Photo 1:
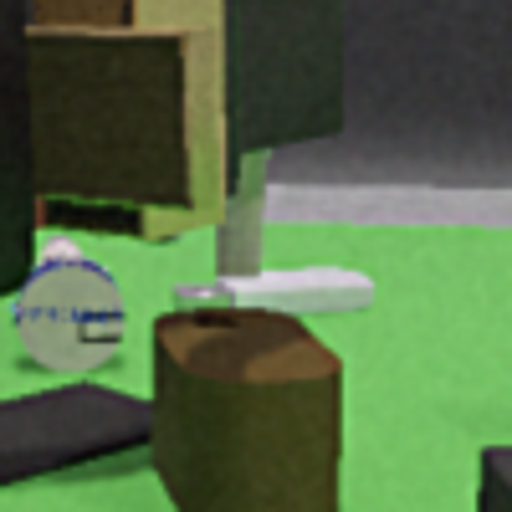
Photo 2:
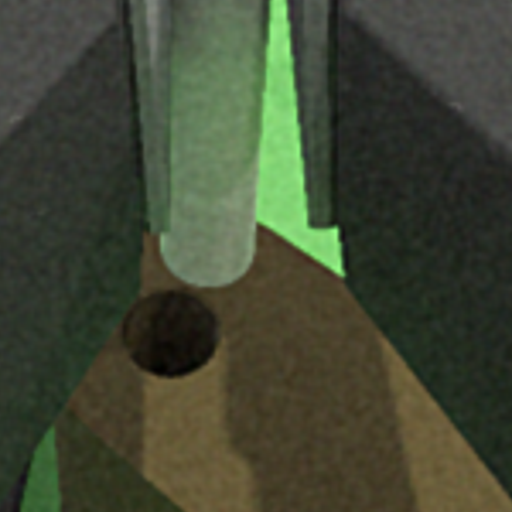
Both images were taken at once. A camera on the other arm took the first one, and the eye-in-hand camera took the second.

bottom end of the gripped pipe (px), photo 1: (237, 273)
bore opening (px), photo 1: (215, 321)
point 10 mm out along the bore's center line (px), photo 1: (215, 265)
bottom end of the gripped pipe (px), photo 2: (207, 246)
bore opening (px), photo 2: (170, 330)
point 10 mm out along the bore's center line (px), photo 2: (168, 252)
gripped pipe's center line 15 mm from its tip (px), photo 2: (213, 120)
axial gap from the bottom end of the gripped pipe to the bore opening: 8.7 mm
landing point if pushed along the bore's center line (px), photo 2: (207, 313)
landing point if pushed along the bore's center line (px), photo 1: (237, 322)

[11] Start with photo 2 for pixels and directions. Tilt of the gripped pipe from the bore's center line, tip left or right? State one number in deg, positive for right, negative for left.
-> -2

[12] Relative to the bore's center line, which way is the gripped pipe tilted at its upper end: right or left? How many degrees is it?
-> 2 degrees right

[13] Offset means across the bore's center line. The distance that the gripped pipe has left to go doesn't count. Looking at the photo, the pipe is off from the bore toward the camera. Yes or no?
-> No

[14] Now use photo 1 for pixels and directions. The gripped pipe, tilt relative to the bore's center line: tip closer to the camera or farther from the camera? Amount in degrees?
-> 2 degrees farther
